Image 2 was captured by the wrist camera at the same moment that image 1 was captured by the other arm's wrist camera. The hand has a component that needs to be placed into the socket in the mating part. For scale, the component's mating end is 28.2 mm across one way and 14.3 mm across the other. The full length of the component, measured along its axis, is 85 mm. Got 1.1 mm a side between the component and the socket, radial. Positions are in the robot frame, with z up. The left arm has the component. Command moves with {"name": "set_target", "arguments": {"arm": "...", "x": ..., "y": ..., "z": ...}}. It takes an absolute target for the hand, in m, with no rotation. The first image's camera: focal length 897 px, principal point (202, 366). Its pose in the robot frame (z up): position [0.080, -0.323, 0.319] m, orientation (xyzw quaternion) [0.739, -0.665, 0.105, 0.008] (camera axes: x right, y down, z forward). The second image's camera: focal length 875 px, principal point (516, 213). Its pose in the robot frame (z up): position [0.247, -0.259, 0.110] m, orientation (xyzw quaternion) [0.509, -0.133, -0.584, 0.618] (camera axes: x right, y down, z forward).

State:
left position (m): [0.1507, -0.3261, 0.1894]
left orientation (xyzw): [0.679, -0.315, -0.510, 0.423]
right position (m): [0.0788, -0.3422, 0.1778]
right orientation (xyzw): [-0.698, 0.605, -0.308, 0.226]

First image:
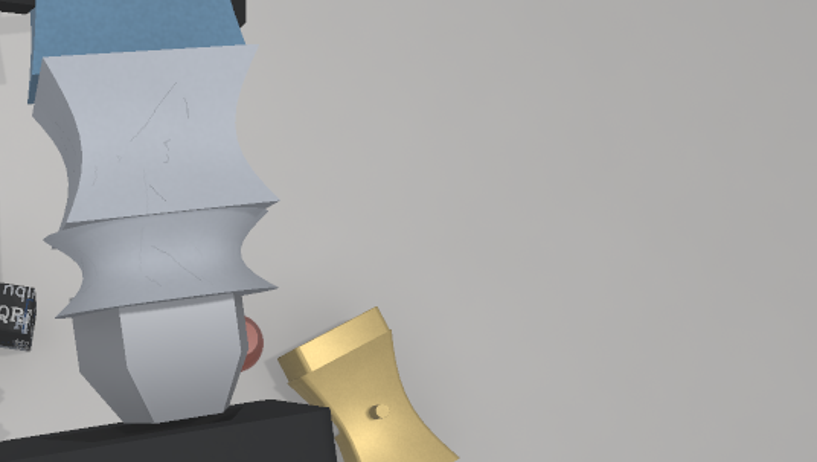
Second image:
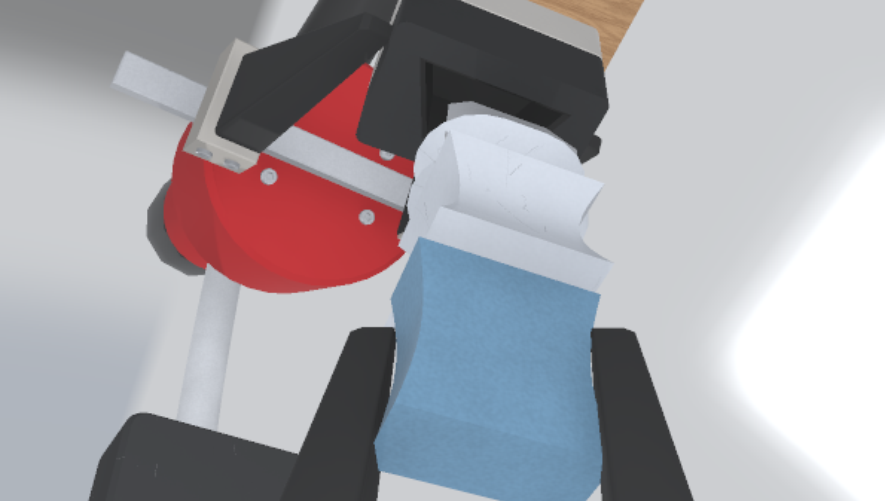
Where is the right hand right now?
[0.0788, -0.3422, 0.1778]
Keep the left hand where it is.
{"name": "set_target", "arguments": {"arm": "left", "x": 0.1507, "y": -0.3261, "z": 0.1894}}
